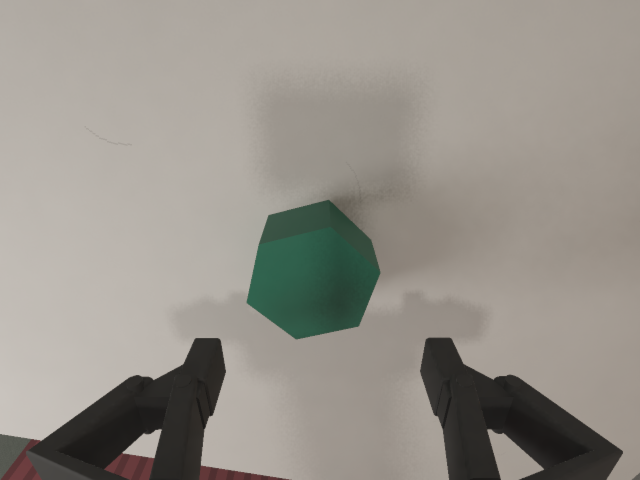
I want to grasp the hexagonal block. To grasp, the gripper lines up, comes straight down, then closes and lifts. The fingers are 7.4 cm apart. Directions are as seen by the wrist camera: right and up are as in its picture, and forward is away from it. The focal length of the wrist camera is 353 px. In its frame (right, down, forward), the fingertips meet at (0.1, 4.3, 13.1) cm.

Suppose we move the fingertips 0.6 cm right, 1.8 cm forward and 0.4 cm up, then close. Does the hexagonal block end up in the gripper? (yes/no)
no

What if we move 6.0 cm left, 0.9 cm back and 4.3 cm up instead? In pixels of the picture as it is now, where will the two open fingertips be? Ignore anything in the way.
(45, 239) and (258, 239)

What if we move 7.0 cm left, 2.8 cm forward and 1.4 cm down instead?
(85, 365) and (249, 365)

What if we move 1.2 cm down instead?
(223, 388) and (422, 388)

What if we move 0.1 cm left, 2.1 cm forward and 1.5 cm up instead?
(234, 304) and (404, 304)
